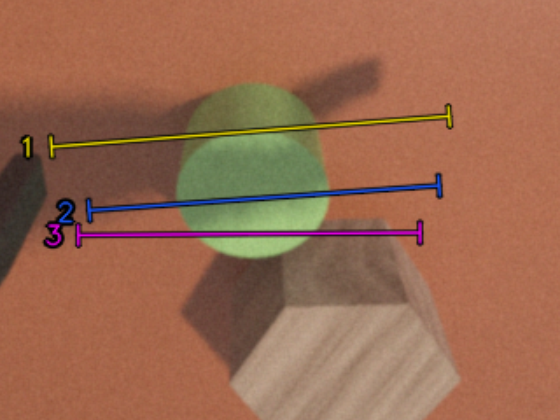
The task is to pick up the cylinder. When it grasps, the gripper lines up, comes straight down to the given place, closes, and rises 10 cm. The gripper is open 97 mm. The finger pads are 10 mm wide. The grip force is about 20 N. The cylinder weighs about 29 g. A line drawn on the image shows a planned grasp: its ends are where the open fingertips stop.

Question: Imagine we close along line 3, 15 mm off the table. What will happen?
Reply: A finger catches its edge, and pushes it aside.
